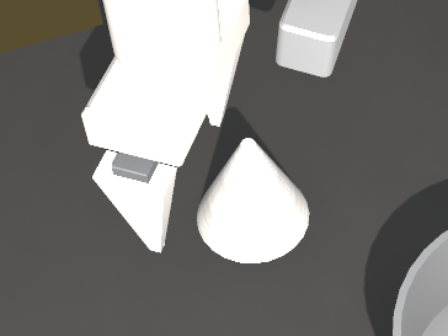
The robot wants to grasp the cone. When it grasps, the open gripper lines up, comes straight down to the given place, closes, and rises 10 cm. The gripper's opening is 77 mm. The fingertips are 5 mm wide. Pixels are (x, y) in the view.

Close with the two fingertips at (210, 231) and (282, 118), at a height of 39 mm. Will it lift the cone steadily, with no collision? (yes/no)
yes
